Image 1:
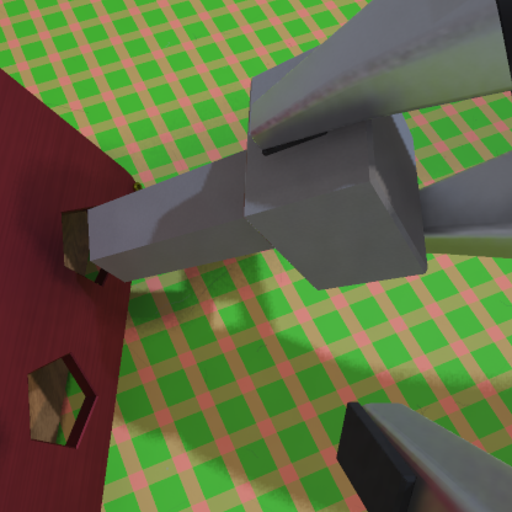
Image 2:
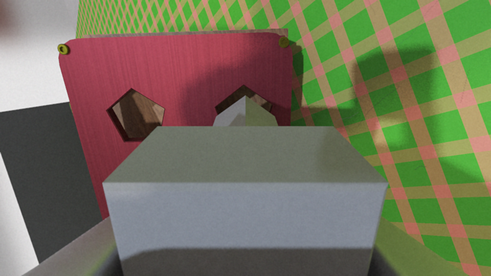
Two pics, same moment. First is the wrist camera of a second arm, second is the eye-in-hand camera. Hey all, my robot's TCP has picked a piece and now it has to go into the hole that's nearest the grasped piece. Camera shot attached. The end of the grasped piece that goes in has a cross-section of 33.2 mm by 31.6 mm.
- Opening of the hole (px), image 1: [90, 243]
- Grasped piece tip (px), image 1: [113, 241]
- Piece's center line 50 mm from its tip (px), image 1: [220, 208]
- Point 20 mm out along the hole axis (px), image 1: [125, 233]
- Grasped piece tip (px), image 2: [245, 125]
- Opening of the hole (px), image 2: [244, 115]
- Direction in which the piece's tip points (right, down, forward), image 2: [0.00, -0.36, 0.93]
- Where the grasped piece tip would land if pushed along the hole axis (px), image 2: [245, 118]
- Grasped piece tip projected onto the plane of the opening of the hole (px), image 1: [90, 248]
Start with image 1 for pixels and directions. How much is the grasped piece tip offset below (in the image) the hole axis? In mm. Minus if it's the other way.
+1.8
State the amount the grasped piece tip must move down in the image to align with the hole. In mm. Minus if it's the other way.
-1.8
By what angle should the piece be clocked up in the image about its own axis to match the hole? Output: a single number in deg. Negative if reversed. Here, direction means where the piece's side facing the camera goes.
-2
